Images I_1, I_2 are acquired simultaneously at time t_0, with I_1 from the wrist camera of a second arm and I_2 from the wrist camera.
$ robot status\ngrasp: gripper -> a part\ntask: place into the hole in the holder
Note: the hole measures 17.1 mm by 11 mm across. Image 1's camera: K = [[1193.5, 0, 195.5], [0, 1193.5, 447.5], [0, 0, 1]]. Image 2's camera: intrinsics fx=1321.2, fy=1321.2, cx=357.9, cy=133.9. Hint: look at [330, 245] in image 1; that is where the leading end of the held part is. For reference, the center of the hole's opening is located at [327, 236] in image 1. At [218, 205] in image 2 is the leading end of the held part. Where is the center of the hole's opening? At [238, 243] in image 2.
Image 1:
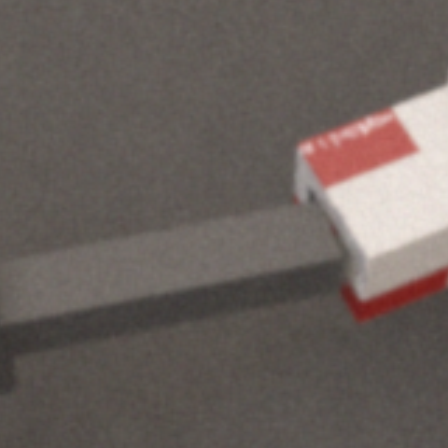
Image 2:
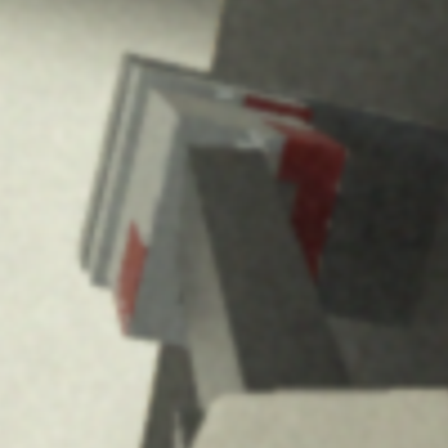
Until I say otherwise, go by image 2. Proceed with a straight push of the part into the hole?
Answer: No. Swing the part's rear end 13° up in the image, pivoting on its tip. Twist it 9° clockwise, as seen from its rear end. Shift the part 2.6 mm right and 5.2 mm down in the image. Then guide it straight in.
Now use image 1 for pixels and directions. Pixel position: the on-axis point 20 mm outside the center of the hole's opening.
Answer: [231, 275]
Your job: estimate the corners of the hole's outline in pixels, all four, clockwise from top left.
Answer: [308, 184], [351, 253], [346, 287], [305, 220]
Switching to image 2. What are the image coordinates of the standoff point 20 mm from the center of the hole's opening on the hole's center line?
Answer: [266, 281]
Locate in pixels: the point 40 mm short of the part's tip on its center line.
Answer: [264, 380]
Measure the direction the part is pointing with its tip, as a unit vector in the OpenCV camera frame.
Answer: [-0.20, -0.35, 0.92]
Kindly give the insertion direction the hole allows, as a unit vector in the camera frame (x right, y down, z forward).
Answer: [-0.24, -0.12, 0.96]
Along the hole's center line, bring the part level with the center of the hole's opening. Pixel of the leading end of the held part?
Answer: [216, 202]
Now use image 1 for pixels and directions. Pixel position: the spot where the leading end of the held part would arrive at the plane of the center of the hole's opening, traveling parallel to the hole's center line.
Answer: [340, 241]
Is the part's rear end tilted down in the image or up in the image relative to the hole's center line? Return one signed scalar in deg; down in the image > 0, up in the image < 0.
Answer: -11
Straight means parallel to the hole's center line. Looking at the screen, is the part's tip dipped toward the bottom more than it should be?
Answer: Yes
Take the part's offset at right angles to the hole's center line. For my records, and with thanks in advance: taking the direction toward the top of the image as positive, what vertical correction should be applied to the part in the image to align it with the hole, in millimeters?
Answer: +1.8 mm
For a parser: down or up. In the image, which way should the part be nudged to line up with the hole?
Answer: up
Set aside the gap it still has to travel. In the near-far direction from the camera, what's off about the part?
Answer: It's too near the camera.
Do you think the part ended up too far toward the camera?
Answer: Yes
